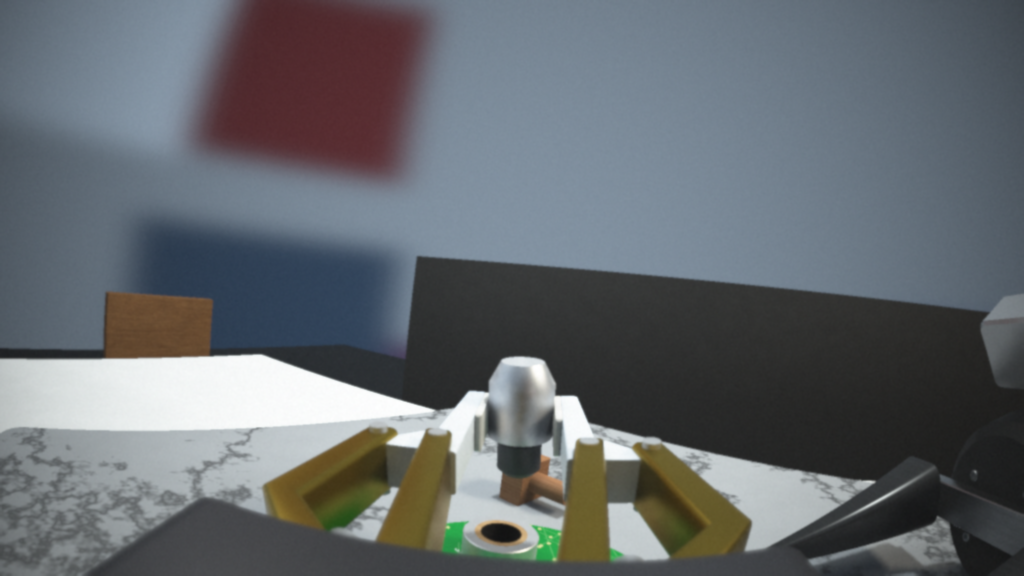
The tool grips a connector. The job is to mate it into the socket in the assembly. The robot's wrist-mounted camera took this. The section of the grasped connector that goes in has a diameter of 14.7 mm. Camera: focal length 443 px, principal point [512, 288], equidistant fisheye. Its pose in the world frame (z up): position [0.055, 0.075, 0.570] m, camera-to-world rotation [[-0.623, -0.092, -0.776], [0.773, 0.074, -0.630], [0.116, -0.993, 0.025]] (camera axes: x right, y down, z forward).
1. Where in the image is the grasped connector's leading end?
[518, 471]
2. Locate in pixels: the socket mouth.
[501, 532]
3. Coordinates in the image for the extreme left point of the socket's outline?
[480, 529]
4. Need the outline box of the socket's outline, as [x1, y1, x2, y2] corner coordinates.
[480, 522, 521, 543]
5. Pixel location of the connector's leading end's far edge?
[518, 465]
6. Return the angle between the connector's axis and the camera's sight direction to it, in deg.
63
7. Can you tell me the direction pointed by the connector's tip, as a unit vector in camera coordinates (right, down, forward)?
[-0.04, 1.00, 0.05]
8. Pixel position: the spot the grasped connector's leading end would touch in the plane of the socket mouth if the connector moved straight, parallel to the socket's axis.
[508, 543]
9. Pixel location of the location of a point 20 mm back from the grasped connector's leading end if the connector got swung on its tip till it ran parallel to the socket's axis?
[525, 416]
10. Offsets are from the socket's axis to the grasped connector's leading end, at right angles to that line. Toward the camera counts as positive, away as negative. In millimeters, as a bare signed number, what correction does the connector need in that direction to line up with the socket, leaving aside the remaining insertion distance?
-7.3
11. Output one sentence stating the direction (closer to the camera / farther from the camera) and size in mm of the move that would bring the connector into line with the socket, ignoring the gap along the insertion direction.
Move it 7.3 mm farther from the camera.
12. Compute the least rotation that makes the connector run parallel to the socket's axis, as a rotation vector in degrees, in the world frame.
[-1, -6, 0]
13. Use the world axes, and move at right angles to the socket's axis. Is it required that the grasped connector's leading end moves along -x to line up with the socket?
Yes
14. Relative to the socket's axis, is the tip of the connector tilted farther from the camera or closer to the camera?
Farther
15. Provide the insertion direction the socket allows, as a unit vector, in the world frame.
[0.00, 0.00, -1.00]
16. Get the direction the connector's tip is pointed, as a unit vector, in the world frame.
[-0.11, 0.01, -0.99]
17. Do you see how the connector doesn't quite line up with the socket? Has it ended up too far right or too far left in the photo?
It's ended up too far right.
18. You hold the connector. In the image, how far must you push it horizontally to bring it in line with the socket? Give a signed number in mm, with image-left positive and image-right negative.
+3.1 mm
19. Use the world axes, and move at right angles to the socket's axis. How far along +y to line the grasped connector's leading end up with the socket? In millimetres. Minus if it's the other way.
-6.8
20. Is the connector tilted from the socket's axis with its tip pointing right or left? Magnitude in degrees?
4 degrees right
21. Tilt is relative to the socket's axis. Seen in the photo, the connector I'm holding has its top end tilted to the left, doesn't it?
Yes
